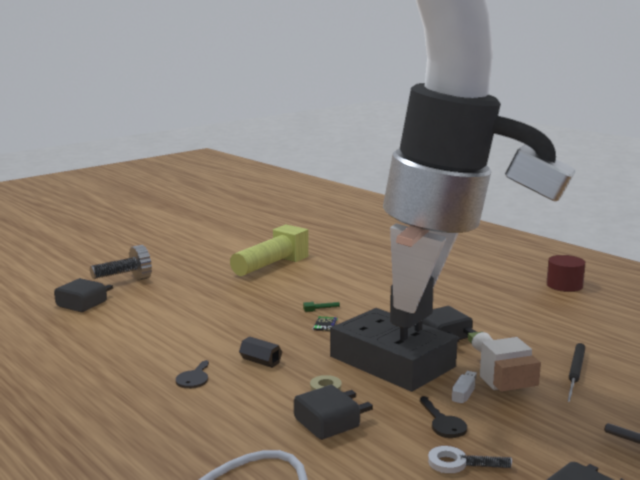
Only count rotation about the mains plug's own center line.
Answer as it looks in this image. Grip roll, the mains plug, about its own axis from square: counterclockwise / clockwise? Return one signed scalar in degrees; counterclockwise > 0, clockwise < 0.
-17

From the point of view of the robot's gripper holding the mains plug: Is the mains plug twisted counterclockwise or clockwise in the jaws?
clockwise
